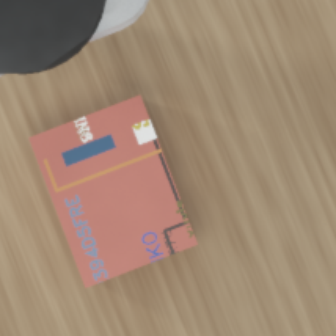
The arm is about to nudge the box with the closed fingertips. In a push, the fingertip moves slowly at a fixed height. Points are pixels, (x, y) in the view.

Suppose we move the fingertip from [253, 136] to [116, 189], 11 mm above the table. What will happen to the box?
It slides along with almost no turn.
